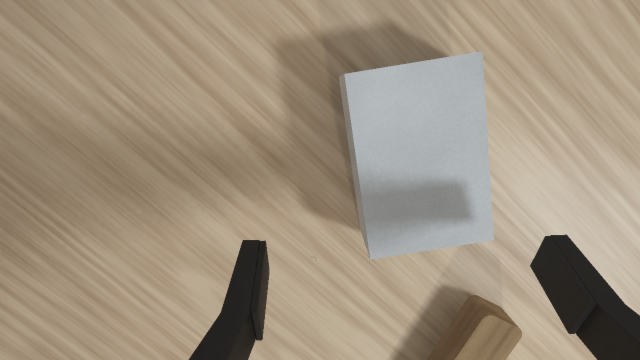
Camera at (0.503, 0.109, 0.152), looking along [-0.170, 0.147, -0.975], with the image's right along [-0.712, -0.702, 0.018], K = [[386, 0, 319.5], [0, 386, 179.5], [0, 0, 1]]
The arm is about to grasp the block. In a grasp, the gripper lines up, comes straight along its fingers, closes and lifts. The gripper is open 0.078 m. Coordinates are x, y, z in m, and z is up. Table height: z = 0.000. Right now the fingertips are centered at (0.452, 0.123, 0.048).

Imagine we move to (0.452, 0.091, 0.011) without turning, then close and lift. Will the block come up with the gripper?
Yes.
